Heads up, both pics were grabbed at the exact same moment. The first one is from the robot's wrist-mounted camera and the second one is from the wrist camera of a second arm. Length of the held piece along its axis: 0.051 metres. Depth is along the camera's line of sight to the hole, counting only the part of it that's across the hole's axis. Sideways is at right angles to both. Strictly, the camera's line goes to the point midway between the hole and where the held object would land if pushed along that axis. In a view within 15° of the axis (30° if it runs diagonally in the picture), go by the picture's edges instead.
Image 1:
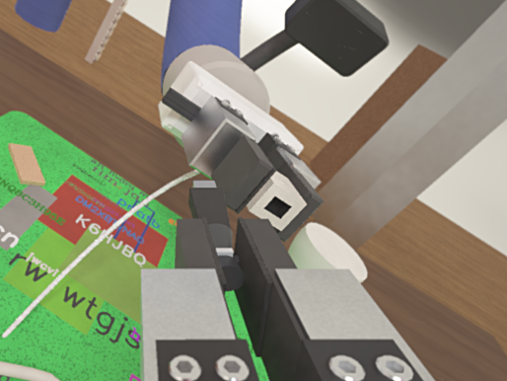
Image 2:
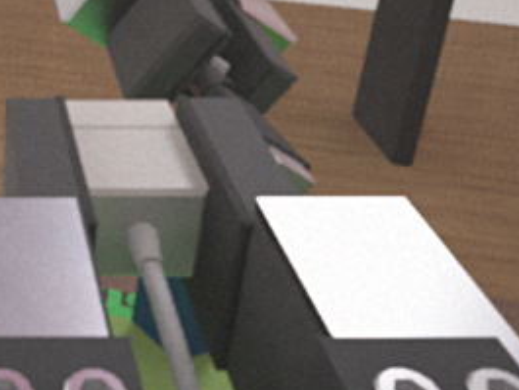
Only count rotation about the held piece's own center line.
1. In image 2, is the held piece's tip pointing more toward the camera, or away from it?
toward
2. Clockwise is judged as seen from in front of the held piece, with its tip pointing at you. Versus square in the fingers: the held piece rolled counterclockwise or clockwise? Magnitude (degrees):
0°
